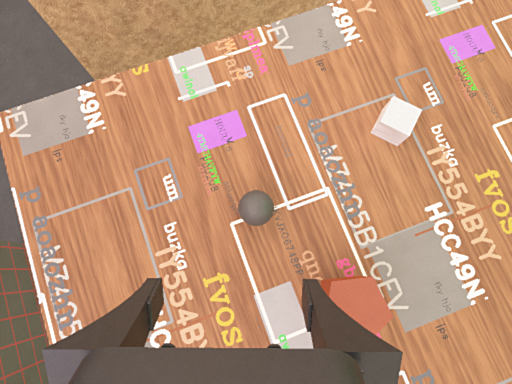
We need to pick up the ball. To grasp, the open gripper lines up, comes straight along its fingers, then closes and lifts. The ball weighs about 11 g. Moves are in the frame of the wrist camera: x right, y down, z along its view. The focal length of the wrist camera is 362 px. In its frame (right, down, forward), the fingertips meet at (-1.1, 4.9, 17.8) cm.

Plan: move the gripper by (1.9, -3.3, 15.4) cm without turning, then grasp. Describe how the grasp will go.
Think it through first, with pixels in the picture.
Open fingertips: (227, 208) and (301, 209)
Their height above the table: 1.7 cm
Way in: clear.
The fingers overlap it by 1.5 cm from their tips.
Width at the pads: 3.2 cm
Once gripped, the pads press on it about 5° from head-on.
Weight: about 11 g
Center of mass: (256, 208)
The pads can hold that.
Answer: It's held firmly, and lifts cleanly.

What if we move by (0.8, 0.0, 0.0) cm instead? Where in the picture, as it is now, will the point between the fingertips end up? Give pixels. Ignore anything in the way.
(249, 290)

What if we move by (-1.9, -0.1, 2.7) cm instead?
(201, 276)
